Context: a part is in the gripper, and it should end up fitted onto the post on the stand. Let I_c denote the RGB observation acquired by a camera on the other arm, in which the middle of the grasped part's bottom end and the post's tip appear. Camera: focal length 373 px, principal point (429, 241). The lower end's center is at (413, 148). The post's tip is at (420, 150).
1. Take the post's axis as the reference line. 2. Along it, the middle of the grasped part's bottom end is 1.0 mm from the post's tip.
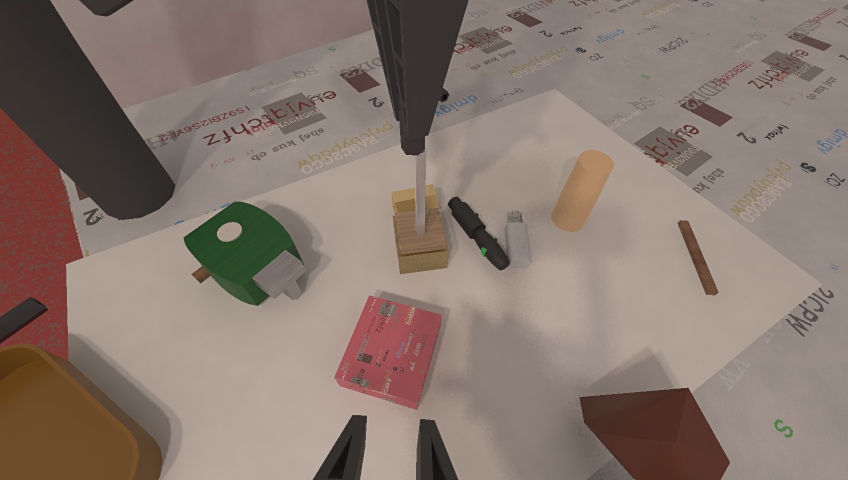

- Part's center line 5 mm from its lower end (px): (412, 141)
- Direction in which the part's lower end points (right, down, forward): [0.00, 0.62, 0.79]
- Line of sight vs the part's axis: 52°
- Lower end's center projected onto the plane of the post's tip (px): (413, 150)
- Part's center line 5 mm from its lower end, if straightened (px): (413, 142)
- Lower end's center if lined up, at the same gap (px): (420, 148)

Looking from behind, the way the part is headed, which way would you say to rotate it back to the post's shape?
Counterclockwise.

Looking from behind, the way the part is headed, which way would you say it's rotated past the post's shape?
Clockwise.
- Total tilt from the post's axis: 2°
